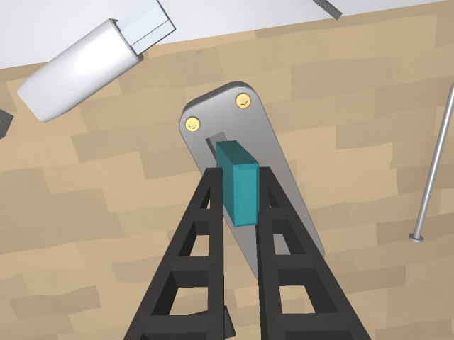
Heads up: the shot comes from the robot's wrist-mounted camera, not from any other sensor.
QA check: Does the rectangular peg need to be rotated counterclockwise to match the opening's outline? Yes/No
Yes
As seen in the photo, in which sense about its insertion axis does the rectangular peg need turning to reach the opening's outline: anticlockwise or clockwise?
anticlockwise
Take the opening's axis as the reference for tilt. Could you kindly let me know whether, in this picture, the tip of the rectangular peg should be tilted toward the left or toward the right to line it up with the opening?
The tip should be tilted toward the right.
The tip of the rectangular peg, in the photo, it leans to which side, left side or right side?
left
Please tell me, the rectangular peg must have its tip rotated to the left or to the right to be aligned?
To the right.
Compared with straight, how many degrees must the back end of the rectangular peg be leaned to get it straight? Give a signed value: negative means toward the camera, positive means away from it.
+2°
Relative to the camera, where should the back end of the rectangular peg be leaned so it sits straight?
Away from the camera
